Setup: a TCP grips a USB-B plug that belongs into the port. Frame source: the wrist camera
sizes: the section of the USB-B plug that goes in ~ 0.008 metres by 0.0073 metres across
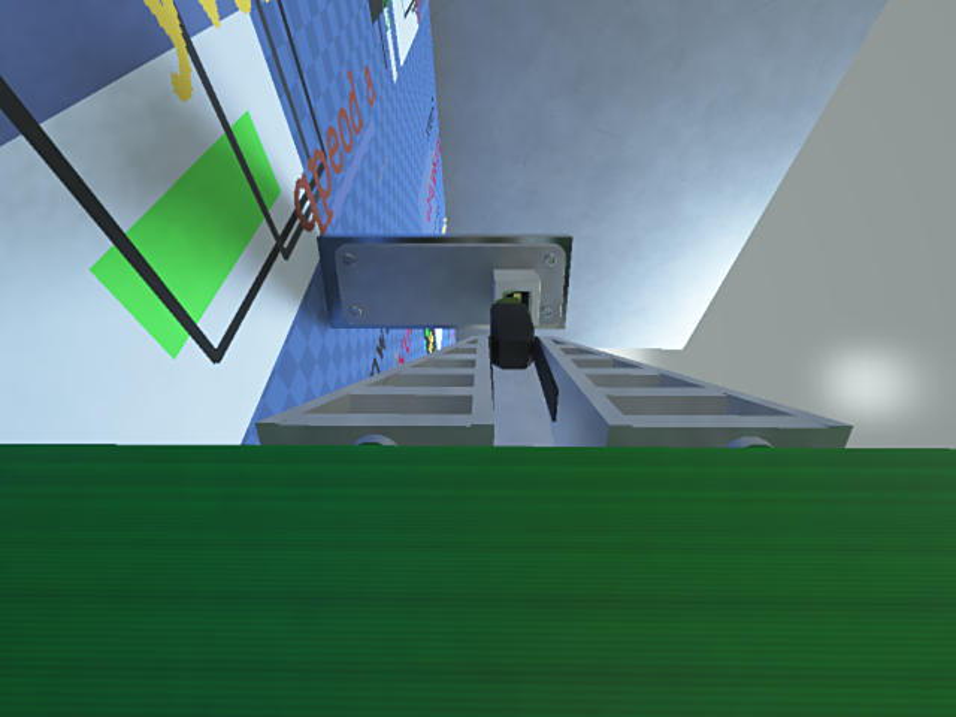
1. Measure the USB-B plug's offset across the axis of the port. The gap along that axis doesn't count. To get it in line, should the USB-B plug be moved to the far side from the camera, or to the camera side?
To the far side from the camera, 1.7 mm.
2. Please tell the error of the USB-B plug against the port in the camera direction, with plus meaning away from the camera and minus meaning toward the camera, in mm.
-1.7 mm
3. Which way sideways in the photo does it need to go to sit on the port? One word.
right
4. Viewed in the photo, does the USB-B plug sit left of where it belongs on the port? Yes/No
Yes
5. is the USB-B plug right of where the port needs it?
no
